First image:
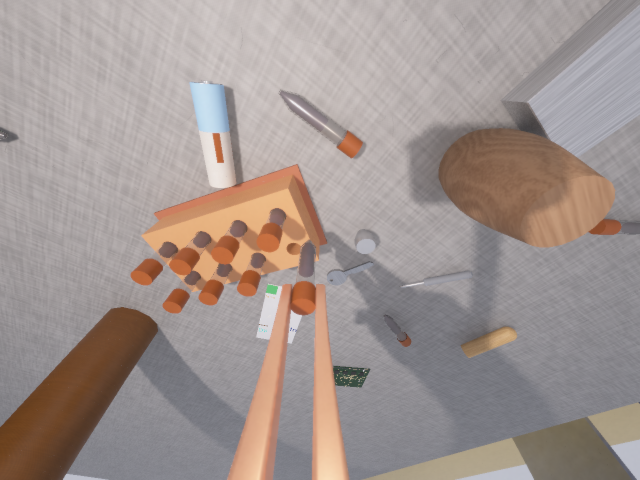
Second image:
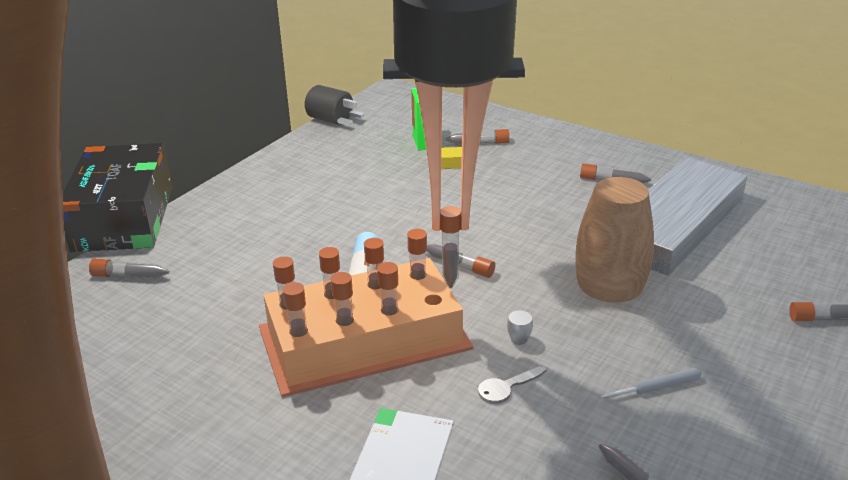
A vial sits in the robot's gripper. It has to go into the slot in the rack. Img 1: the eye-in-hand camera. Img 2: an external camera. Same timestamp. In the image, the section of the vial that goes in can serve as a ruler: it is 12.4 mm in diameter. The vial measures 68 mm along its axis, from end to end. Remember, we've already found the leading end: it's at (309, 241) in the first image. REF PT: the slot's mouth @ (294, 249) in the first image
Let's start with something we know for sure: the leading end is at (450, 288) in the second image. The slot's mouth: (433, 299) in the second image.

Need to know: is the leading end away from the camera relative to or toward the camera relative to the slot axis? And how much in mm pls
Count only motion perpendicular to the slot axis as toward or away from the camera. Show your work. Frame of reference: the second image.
The second image: leading end at (450, 288), slot at (433, 299)
The first image: leading end at (309, 241), slot at (294, 249)
Let g be the gap along the axis, d the offset away from the second image's camera, and s the offset to the right in the second image
s ≈ 13.1 mm
In the second image it looks 8.7 mm out along the axis: 0.8 g + 0.61 d - 0.01 s = 8.7
In the first image it looks -8.7 mm out along the axis: 0.6 g - 0.79 d - 0.14 s = -8.7
Solving: g = 2.8 mm, d = 10.8 mm
Answer: Away, 10.8 mm
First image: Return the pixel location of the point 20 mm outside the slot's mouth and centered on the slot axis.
(291, 263)
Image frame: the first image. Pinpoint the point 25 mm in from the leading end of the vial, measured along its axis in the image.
(307, 260)
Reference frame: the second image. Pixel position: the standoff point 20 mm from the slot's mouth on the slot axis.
(432, 278)
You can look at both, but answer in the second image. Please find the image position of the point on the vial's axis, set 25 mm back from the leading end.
(450, 261)
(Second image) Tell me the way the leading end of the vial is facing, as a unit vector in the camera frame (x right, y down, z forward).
[0.02, 0.83, 0.55]
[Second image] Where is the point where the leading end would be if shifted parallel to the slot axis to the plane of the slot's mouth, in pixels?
(450, 290)
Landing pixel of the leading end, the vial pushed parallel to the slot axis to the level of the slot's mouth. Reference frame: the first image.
(309, 239)
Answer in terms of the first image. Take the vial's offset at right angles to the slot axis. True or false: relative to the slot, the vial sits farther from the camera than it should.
False
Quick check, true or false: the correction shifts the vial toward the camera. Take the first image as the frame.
False
